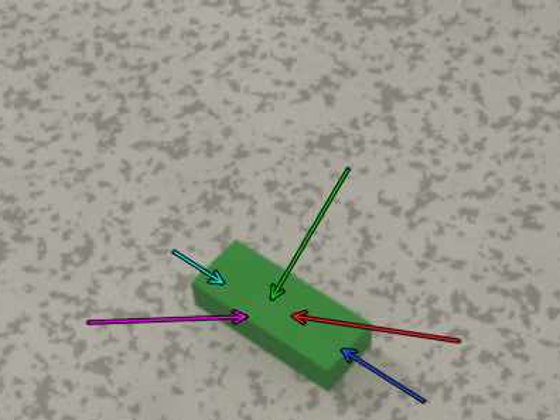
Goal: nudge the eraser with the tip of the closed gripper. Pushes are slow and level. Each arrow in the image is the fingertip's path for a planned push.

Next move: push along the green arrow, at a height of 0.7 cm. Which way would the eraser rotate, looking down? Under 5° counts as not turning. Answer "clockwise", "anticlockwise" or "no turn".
anticlockwise
